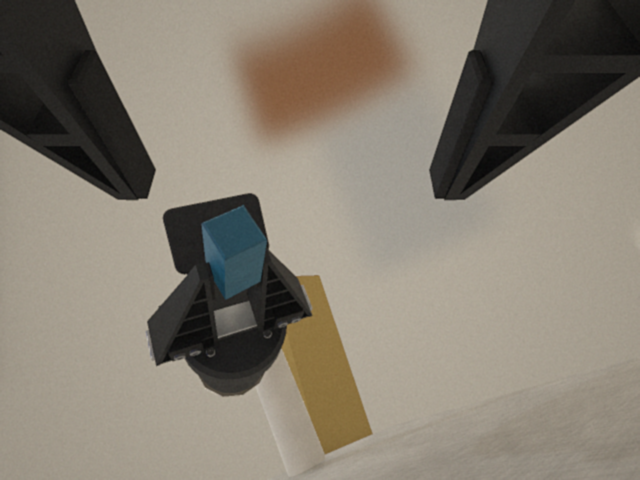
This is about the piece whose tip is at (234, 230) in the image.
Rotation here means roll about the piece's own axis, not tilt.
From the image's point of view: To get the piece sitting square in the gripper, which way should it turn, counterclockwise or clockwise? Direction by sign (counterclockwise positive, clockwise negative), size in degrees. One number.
-13

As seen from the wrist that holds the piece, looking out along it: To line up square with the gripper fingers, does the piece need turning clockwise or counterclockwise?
counterclockwise
